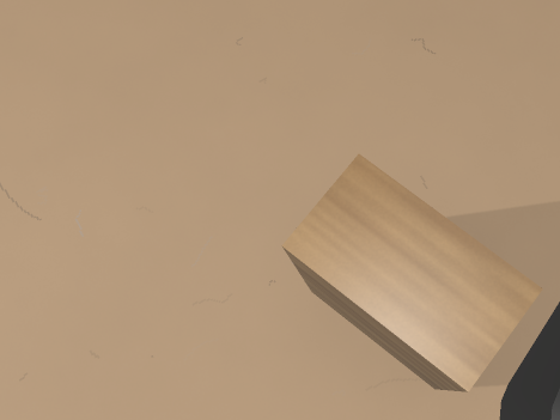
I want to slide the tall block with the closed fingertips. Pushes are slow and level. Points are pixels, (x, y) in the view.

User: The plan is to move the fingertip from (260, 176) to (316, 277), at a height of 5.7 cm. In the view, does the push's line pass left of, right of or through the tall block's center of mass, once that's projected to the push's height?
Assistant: Left of it

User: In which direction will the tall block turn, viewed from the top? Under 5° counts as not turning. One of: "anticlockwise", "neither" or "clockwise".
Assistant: anticlockwise
